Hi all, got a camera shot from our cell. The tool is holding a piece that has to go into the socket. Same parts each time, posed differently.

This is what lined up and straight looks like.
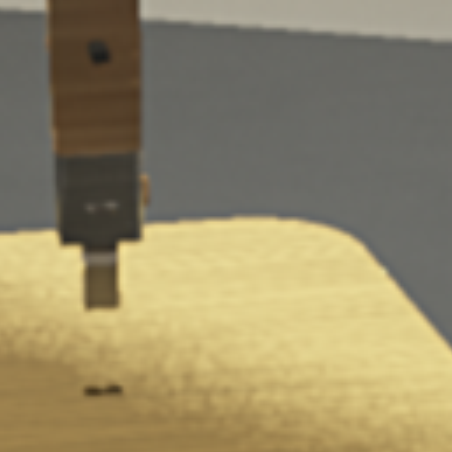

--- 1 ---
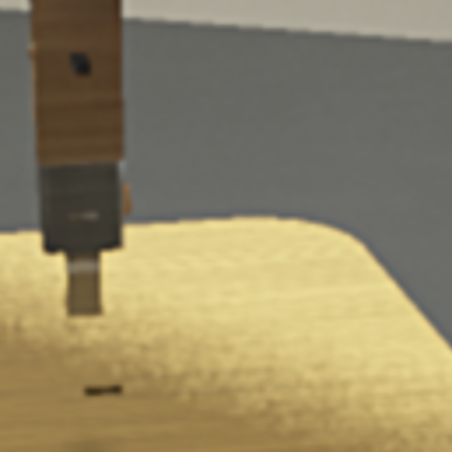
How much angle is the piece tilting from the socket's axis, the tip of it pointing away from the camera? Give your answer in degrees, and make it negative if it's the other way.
-0.2

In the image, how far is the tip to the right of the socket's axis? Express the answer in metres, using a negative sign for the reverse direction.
-0.002
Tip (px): (84, 313)
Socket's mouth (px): (103, 389)
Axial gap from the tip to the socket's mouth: 0.011 m

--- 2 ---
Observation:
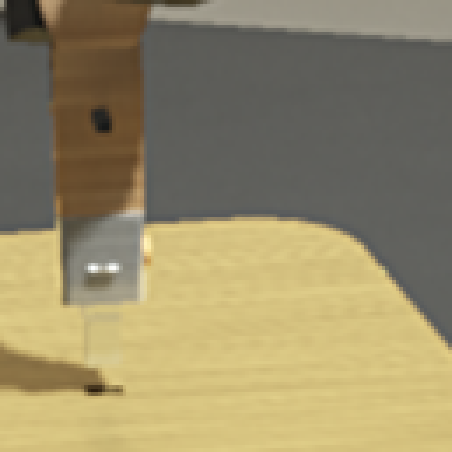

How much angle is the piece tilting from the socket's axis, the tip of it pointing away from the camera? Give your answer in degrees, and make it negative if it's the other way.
0.1

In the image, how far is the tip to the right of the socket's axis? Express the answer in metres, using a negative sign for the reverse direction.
0.000
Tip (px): (103, 363)
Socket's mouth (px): (103, 389)
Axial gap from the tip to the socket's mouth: 0.004 m

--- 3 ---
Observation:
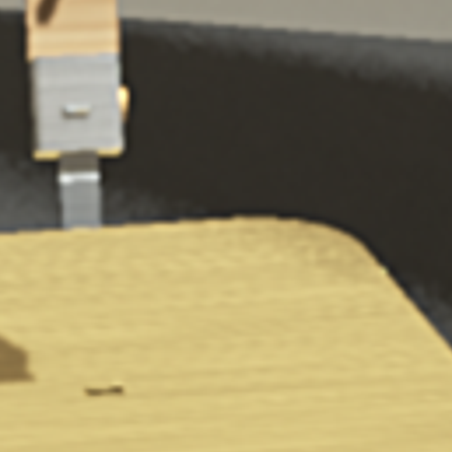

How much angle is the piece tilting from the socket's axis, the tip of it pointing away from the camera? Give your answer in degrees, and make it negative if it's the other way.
-21.3

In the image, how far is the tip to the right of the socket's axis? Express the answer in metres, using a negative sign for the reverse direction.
-0.002
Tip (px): (81, 230)
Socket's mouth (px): (103, 389)
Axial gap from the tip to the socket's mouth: 0.024 m

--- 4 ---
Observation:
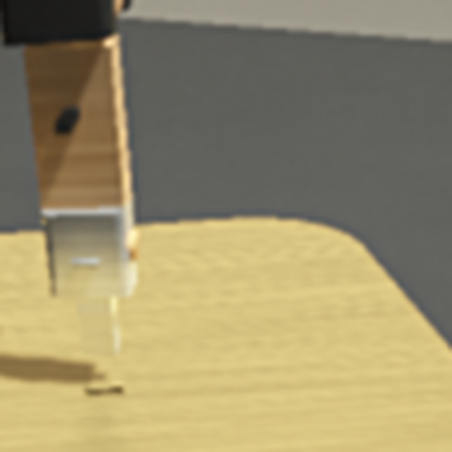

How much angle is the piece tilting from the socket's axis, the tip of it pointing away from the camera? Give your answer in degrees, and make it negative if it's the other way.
3.4

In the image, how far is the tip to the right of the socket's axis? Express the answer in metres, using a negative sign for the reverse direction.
0.000
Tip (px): (101, 351)
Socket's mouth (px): (103, 389)
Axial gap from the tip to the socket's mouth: 0.004 m

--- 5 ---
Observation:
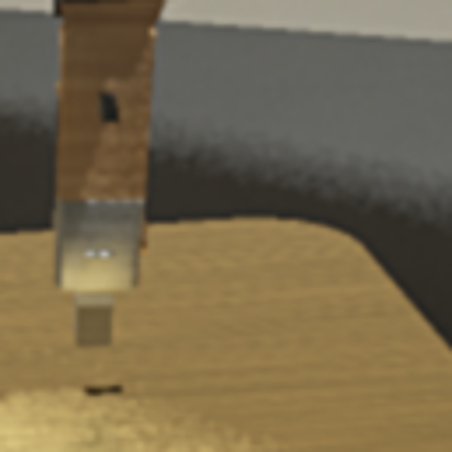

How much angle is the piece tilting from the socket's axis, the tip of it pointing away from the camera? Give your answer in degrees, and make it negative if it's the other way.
5.2

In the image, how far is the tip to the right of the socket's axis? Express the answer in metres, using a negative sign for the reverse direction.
-0.001
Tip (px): (92, 342)
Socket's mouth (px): (103, 389)
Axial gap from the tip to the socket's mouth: 0.007 m

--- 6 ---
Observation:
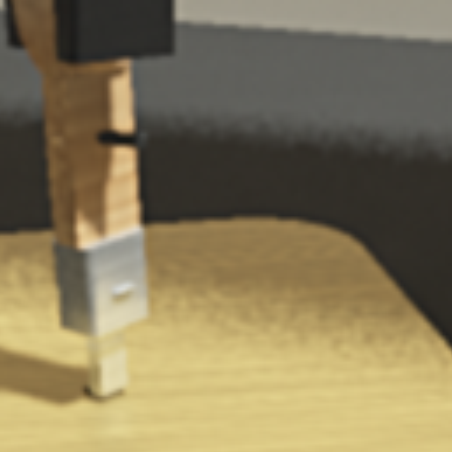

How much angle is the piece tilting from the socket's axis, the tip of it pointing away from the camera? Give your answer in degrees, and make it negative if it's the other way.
-2.5

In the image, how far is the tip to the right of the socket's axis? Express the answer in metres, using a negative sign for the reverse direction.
0.001
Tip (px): (109, 389)
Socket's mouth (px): (103, 389)
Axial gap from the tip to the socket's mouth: 0.001 m
